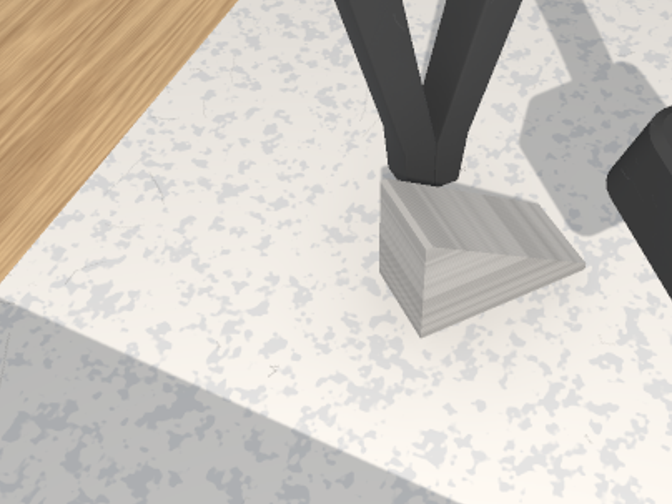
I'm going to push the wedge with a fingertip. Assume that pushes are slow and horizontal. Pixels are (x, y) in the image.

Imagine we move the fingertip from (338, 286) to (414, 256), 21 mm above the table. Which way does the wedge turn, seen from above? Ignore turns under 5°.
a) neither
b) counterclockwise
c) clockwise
a
